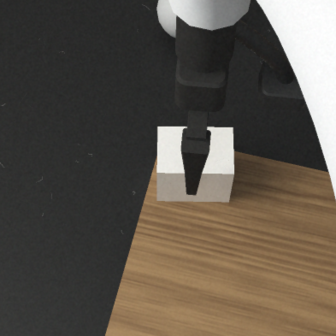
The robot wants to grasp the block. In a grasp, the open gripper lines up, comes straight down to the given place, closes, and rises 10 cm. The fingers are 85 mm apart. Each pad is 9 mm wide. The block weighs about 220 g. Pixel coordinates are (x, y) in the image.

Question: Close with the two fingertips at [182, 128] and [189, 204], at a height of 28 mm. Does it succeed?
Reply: Yes.
